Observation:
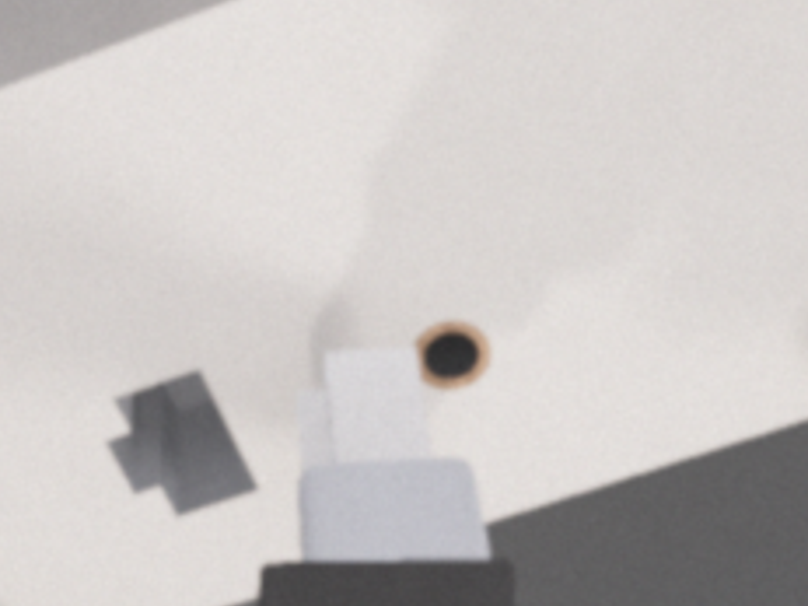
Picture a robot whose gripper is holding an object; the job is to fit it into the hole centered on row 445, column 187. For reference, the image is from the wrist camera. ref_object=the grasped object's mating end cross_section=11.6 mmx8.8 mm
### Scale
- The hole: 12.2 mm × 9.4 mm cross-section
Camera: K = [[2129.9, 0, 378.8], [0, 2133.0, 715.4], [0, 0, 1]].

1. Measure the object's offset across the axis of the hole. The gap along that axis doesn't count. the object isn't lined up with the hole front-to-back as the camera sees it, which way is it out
forward, toward the camera
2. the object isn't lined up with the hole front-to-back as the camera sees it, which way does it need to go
back, away from the camera
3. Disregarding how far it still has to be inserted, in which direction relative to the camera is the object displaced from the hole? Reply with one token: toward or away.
toward
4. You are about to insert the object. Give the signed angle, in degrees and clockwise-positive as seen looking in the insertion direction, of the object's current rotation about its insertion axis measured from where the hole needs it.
+19°
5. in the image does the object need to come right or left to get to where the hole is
left
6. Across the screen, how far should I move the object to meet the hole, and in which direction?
14 mm to the left
